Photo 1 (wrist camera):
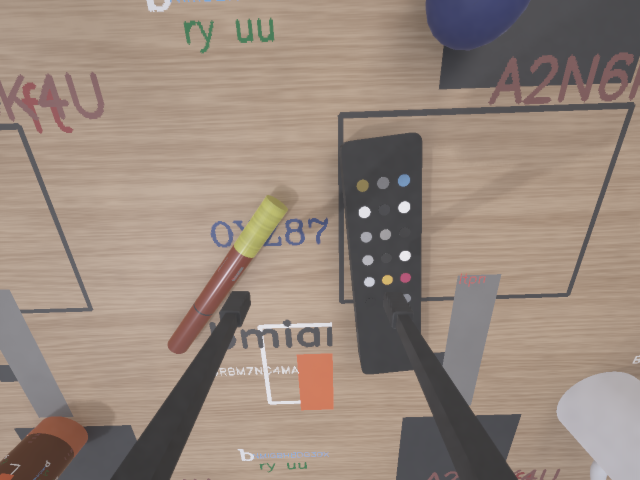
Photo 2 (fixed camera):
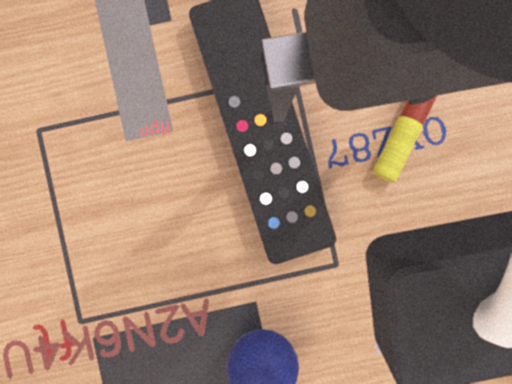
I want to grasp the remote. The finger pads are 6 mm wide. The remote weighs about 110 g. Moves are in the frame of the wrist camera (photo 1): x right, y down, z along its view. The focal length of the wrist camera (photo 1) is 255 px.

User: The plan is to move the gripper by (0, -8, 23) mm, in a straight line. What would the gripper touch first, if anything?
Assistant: Nothing

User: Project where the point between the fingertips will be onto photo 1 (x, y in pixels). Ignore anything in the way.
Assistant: (317, 276)

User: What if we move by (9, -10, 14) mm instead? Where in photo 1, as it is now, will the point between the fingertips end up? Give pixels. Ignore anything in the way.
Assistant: (333, 276)

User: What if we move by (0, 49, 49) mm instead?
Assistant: (317, 350)

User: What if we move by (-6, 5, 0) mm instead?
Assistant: (306, 307)

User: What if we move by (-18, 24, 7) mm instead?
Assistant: (284, 338)

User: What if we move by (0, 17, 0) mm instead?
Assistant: (317, 330)

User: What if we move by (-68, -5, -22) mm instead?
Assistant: (162, 299)

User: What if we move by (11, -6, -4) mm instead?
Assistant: (337, 288)

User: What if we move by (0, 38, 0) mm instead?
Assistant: (317, 370)
